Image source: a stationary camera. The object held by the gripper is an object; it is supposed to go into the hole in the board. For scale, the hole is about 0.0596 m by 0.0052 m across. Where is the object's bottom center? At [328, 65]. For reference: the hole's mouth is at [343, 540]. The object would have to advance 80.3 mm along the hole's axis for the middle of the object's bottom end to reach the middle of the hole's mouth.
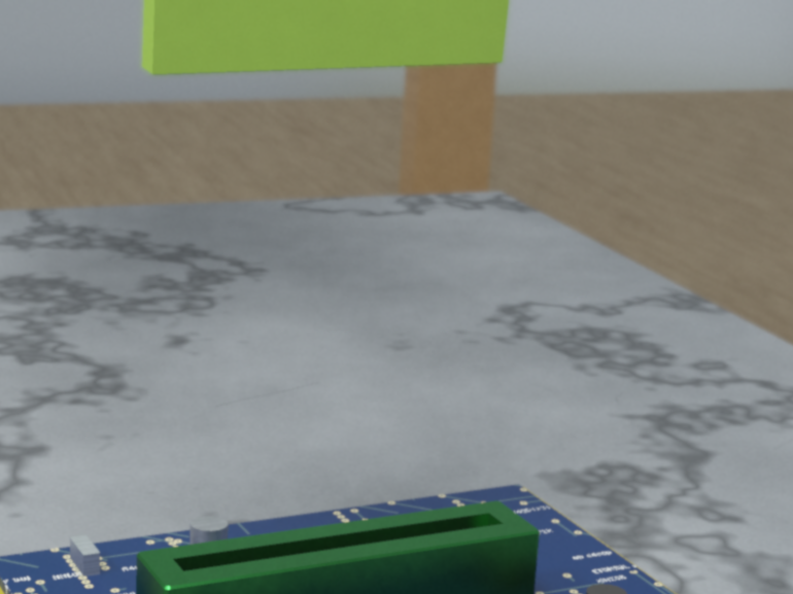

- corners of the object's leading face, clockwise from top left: [141, 68], [488, 56], [502, 63], [152, 75]
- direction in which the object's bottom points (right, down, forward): [-0.07, 0.92, 0.39]
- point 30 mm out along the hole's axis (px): [351, 373]
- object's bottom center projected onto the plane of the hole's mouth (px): [309, 543]
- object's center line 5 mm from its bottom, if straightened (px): [329, 32]
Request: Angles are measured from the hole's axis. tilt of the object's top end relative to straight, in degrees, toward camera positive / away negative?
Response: +4°
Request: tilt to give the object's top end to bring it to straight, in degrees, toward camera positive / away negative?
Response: -4°
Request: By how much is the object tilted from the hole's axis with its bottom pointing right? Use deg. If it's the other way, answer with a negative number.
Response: -2
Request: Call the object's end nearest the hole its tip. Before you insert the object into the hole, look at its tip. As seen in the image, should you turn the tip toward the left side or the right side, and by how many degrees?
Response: The right side, 2 degrees
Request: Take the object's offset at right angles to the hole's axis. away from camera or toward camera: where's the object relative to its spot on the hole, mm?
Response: toward camera, 2 mm
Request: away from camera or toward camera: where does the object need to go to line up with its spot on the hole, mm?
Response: away from camera, 2 mm
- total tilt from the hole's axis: 4°
